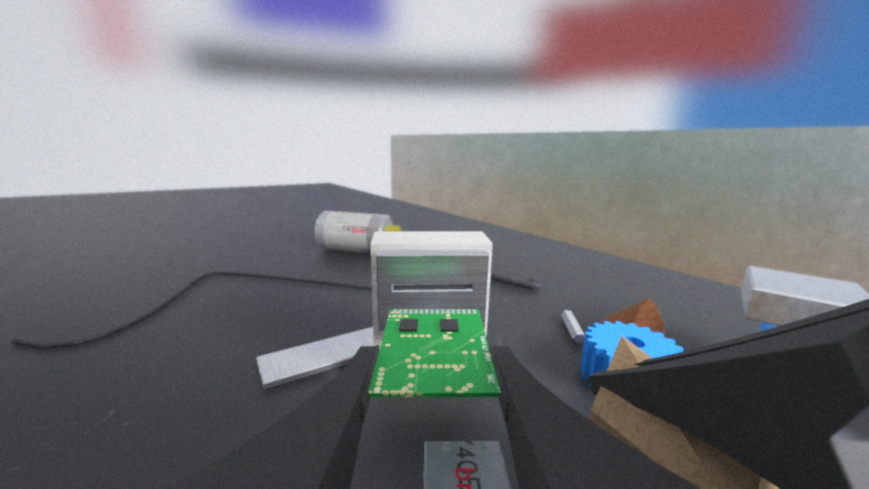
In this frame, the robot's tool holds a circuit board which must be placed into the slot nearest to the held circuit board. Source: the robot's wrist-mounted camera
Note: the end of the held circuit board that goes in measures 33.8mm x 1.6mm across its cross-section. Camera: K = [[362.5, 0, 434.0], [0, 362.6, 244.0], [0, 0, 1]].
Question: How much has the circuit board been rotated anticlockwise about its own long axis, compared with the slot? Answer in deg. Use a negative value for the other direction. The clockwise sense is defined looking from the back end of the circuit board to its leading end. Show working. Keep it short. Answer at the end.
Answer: Across its leading end, its midline runs from [390, 310] to [478, 310]
Matched to the slot, that would run from [390, 310] to [478, 311]
So it's rolled about 1° anticlockwise
So: +1
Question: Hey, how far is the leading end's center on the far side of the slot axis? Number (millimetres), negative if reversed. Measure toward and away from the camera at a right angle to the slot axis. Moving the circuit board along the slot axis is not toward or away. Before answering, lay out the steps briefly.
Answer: Leading end at [434, 310], slot at [432, 287]
Gap along the axis ≈ 19.7 mm
Pushed straight in, it lands at [430, 290]
Its miss has a component of 2.6 px further from the camera
Scale that way ≈ 2.13 px/mm
Offset = 2.6 / 2.13 = 1.2 mm
So: +1.2
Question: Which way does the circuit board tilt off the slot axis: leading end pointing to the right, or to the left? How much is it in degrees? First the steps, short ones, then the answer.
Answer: Leading end at [434, 310]
30 mm back along its center line: [434, 354]
If it were straight, that would be at [442, 354]
The difference has a component of 8.0 px to the left
At about 3.29 px/mm, that's 8.0 / 3.29 = 2.4 mm
Its back end leans asin(2.4 / 30) = 5° that way, so its leading end points to the right
So: Right, 5°
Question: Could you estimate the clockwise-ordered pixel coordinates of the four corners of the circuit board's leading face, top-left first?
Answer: [390, 309], [478, 309], [478, 312], [390, 312]
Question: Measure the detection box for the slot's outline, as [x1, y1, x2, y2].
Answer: [392, 284, 472, 290]
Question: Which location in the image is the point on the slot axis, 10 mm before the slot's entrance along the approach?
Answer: [434, 297]
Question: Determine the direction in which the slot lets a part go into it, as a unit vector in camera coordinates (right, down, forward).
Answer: [-0.08, -0.27, 0.96]
